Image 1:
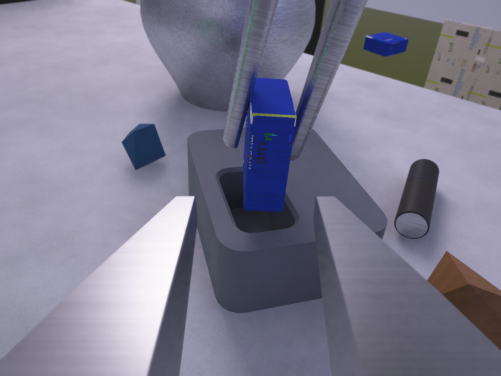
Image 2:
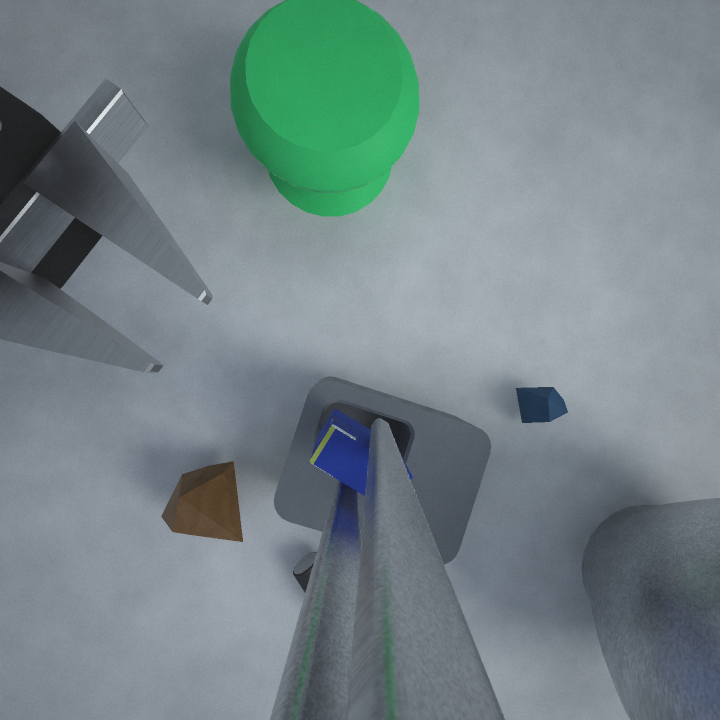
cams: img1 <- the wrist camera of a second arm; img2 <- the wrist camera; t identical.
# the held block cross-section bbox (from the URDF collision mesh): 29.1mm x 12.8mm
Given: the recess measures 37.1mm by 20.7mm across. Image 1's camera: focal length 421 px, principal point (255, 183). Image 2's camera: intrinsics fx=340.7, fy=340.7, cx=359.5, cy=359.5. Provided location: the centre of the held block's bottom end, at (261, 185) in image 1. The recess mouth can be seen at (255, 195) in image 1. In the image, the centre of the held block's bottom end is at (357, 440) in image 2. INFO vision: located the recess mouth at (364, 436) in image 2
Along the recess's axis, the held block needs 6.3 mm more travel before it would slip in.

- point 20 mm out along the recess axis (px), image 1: (258, 147)
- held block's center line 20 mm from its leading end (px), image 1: (266, 134)
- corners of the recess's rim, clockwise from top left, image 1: (216, 170), (267, 165), (299, 223), (239, 232)
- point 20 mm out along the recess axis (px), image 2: (368, 450)
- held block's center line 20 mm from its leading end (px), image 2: (359, 455)
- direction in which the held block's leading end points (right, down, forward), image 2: [-0.04, -0.01, 1.00]
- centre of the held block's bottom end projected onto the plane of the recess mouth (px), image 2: (356, 437)
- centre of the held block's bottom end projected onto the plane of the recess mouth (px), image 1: (260, 199)
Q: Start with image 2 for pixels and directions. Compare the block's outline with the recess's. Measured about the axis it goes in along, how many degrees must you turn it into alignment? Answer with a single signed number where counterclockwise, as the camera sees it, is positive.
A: +14 degrees
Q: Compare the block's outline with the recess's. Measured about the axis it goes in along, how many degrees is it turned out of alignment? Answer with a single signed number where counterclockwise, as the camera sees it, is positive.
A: -14 degrees
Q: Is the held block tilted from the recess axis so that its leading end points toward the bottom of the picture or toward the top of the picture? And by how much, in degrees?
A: 0°
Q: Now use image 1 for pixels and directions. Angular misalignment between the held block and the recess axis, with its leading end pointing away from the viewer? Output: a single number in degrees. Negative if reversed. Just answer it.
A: 0
